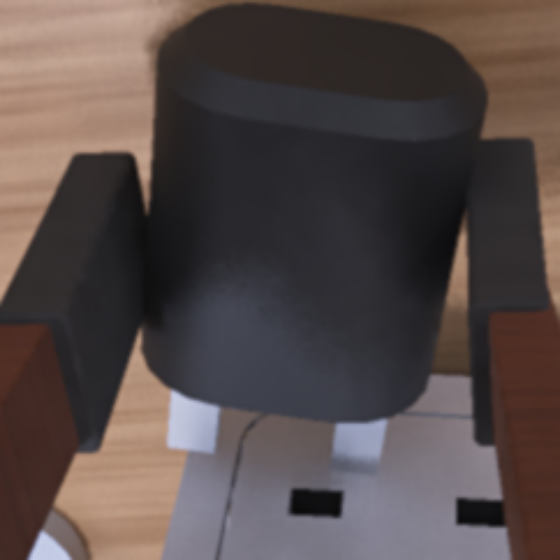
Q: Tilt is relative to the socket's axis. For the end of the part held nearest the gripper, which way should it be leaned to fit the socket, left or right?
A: left

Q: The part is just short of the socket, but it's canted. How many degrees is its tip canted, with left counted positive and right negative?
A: +6°

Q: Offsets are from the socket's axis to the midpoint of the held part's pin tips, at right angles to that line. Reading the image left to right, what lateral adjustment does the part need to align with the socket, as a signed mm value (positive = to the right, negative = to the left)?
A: +17 mm

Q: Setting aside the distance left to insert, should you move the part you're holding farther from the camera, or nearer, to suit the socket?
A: Nearer

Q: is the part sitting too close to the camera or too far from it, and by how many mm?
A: too far from the camera, 8 mm

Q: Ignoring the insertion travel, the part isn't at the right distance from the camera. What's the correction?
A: Bring it closer to the camera.
